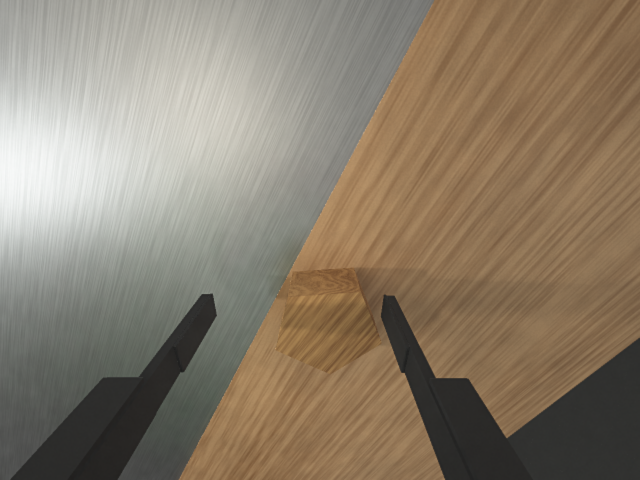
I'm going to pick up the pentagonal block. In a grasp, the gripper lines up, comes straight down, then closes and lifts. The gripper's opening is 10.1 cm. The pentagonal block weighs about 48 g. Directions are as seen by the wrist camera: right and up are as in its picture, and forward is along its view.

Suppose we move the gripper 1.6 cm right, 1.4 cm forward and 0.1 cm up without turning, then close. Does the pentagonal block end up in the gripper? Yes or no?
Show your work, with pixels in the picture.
Open fingertips: [248, 297] and [400, 298]
Their height above the table: 0.7 cm
Way in: clear.
The fingers overlap it by 2.1 cm from their tips.
Width at the pads: 5.6 cm
Once gripped, the pads press on it about 20° from head-on.
Weight: about 48 g
Center of mass: [326, 317], 1.0 cm horizontally from the middle of where it's gripped
The pads can hold that.
Answer: Yes
